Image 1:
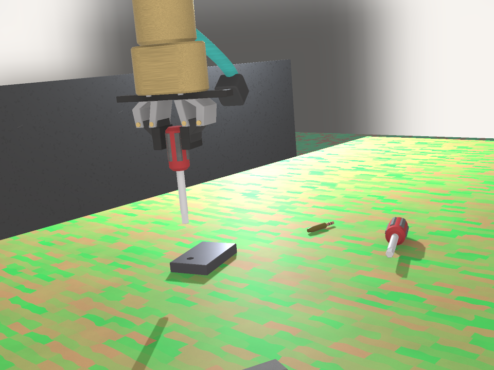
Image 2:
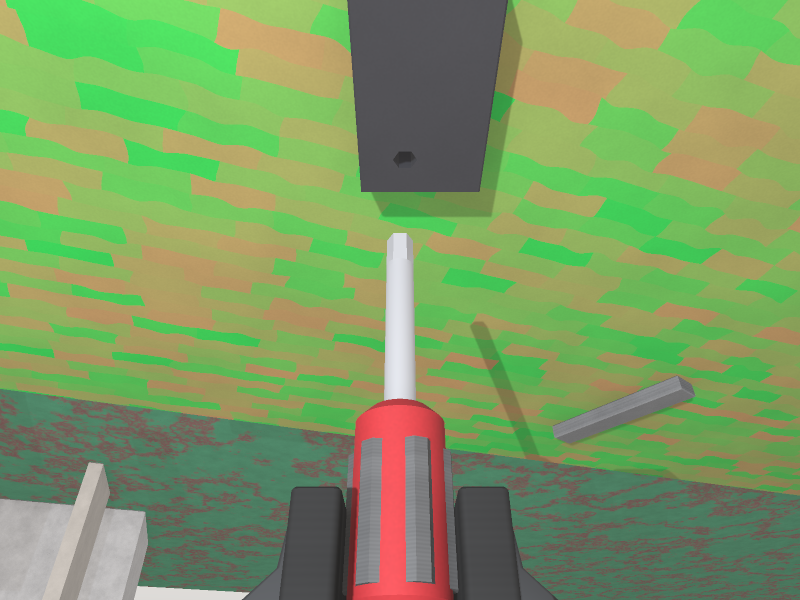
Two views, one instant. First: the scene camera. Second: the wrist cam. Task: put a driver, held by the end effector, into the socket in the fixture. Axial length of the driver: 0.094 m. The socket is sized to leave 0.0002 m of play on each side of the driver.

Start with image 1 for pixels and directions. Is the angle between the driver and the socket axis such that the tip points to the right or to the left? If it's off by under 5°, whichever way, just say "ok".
ok

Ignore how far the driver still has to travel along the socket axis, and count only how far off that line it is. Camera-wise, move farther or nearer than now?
Nearer

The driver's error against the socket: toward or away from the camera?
Away
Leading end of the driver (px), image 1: x=185, y=223
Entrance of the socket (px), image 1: x=190, y=258
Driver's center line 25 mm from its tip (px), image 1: x=182, y=198
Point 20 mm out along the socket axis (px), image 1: x=188, y=239
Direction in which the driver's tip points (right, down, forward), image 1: [0.08, 0.97, 0.21]
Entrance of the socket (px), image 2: x=405, y=159
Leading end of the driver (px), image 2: x=400, y=239
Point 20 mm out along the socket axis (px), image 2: x=405, y=203
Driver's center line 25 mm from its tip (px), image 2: x=400, y=311
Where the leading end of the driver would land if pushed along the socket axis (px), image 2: x=400, y=157
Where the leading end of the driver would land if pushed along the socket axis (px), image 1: x=189, y=258
